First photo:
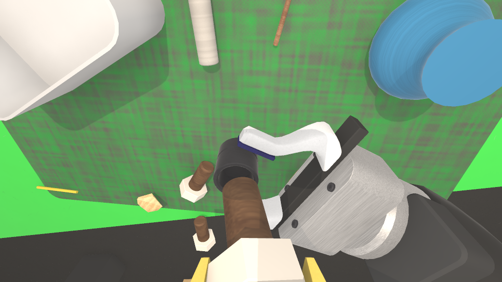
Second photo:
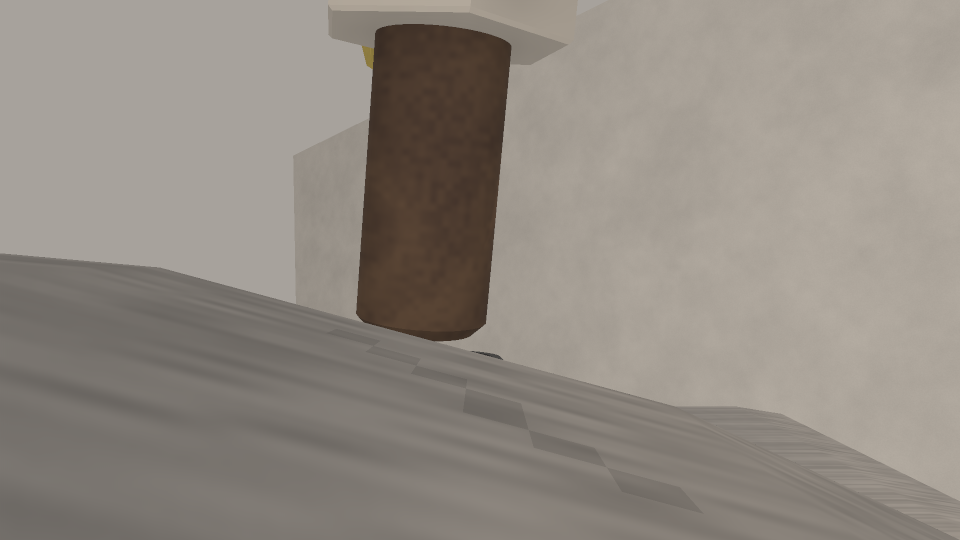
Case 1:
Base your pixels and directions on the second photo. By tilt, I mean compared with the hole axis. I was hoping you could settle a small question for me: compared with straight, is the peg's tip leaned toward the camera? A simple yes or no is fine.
No
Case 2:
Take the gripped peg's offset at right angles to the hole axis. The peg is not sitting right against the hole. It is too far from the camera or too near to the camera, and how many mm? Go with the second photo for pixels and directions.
Too near to the camera, by 2 mm.
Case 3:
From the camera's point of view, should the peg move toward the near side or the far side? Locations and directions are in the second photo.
Toward the far side.
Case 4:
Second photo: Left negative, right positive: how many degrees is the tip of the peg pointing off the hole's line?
-4.6°
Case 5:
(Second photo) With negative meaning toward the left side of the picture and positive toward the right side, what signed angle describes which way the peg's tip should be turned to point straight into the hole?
+4.6°
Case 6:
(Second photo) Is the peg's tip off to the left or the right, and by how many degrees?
The left, 4.6°
